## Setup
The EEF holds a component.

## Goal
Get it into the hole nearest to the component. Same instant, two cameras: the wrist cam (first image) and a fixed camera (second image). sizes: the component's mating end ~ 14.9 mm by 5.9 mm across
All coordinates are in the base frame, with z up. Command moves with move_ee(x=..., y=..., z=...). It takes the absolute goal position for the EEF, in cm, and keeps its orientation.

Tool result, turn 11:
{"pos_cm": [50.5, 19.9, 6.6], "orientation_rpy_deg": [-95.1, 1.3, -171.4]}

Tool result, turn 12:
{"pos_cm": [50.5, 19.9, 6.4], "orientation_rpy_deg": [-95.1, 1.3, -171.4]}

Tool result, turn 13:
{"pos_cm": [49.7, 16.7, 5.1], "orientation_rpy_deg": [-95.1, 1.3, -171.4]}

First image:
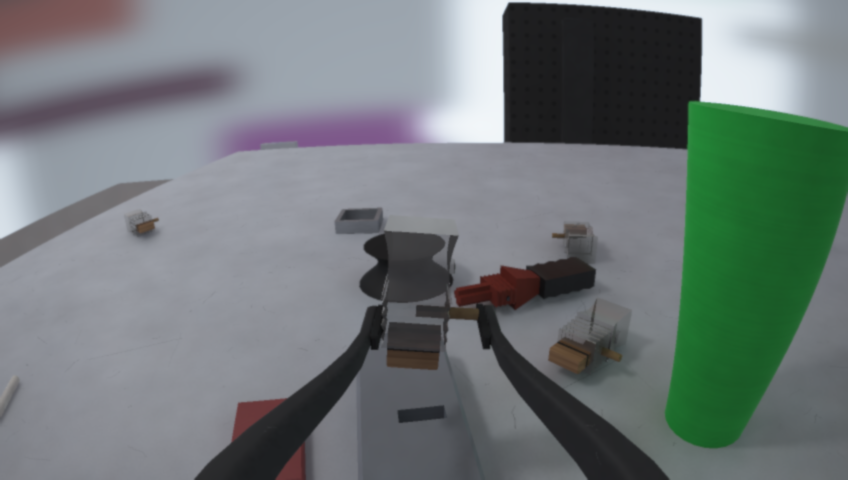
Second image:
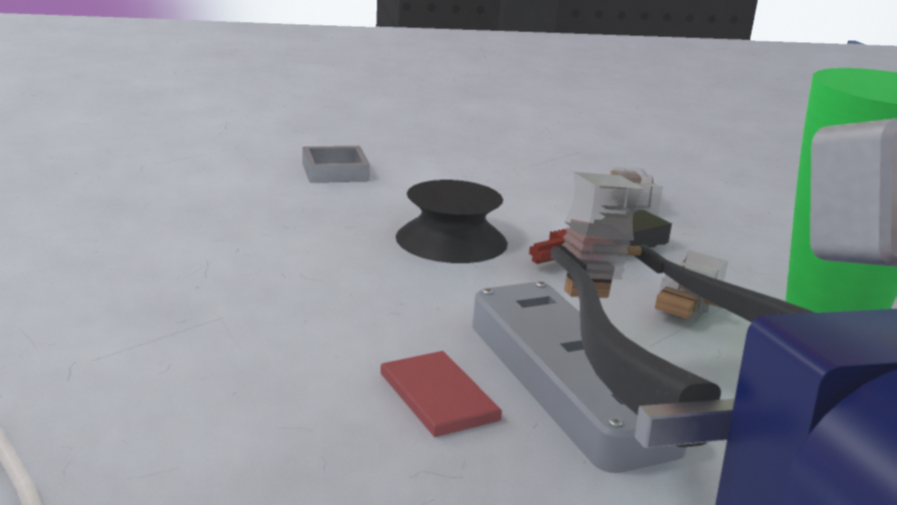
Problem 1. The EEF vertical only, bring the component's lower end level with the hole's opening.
move_ee(x=49.7, y=16.7, z=2.9)
